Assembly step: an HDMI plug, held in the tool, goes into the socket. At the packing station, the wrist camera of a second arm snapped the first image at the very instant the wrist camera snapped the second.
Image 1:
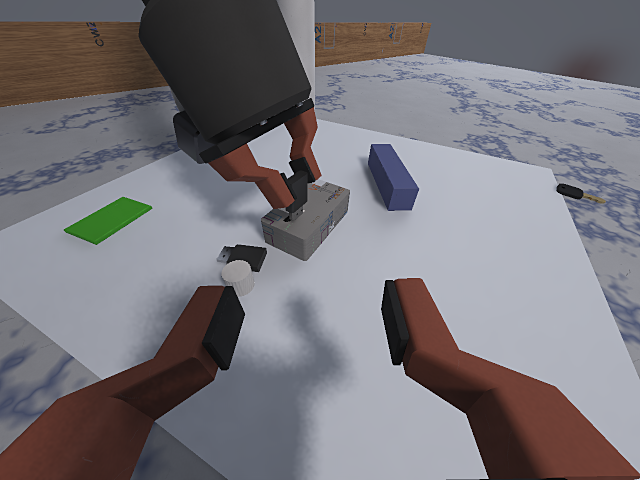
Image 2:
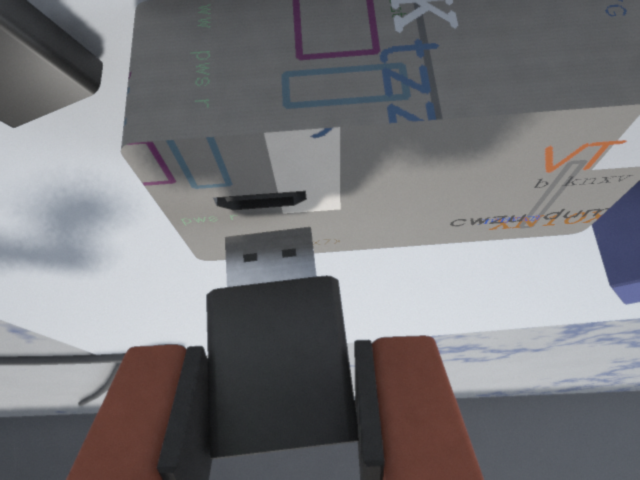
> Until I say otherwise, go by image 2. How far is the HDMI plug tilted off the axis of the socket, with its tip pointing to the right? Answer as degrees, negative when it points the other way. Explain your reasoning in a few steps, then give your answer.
Tip at (269, 236)
30 mm back along its center line: (284, 428)
If it were straight, that would be at (275, 429)
The difference has a component of 9.8 px to the right
At about 7.04 px/mm, that's 9.8 / 7.04 = 1.4 mm
Its back end leans asin(1.4 / 30) = 3° that way, so its tip points to the left
Answer: -3

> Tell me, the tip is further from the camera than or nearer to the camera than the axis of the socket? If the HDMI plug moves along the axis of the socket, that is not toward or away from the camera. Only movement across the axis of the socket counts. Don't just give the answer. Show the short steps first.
Image 2: tip at (269, 236), socket at (261, 201)
Image 1: tip at (297, 215), socket at (290, 216)
Let g be the gap along the axis, d the offset away from image 2's camera, and s the offset to the right in image 2
s ≈ 1.2 mm
In image 2 it looks 5.8 mm out along the axis: 0.89 g + 0.46 d = 5.8
In image 1 it looks 0.7 mm out along the axis: 0.77 g - 0.45 d + 0.44 s = 0.7
Solving: g = 3.6 mm, d = 5.7 mm
Answer: Further

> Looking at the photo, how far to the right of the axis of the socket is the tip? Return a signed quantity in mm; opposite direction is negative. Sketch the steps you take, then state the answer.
Tip at (269, 236), socket at (261, 201)
Gap along the axis ≈ 3.5 mm
Pushed straight in, it lands at (269, 217)
Its miss has a component of 7.4 px to the right
Scale that way ≈ 6.18 px/mm
Offset = 7.4 / 6.18 = 1.2 mm
Answer: 1.2
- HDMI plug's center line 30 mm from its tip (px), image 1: (296, 180)
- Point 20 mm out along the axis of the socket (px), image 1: (289, 195)
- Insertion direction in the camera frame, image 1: [-0.04, 0.72, 0.69]
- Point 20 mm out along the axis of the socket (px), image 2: (264, 326)
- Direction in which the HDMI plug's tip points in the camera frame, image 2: [-0.11, -0.91, 0.39]
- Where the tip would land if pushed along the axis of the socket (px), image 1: (297, 219)
